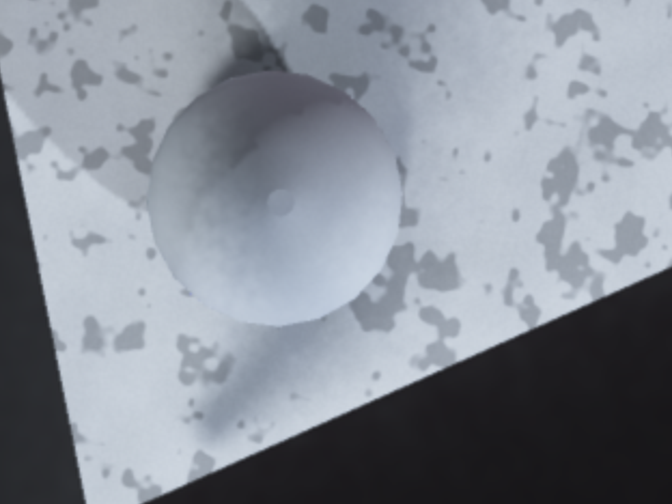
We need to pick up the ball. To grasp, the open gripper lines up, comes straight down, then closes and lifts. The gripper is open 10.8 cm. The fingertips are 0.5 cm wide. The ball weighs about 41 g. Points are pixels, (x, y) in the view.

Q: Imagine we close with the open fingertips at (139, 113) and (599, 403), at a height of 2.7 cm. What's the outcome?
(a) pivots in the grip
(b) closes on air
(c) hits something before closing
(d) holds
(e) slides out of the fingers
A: d
